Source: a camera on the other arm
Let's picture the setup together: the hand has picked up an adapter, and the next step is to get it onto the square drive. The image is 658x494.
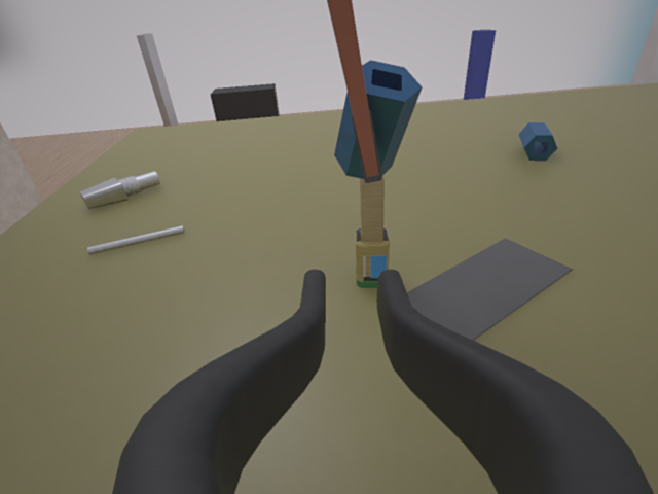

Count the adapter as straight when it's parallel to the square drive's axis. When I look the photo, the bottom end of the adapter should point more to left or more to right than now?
right

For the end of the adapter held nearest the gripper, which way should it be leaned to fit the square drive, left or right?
left

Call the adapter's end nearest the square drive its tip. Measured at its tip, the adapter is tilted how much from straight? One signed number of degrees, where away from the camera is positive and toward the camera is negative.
+21°

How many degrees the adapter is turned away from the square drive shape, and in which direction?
4° clockwise

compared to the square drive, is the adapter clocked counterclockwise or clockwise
clockwise

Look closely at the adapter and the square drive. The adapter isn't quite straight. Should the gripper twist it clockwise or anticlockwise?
anticlockwise

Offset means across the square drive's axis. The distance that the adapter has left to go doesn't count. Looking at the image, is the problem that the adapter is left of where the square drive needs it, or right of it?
It's left of it.
